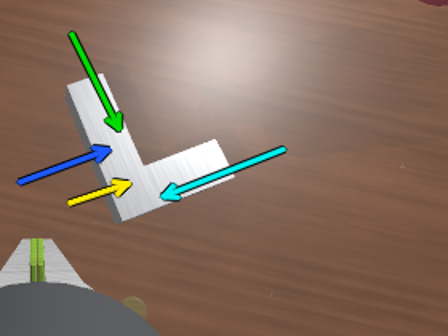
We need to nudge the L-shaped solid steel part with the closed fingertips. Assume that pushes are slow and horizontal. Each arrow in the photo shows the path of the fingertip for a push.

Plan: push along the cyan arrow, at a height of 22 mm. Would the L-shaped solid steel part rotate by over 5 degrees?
Yes.
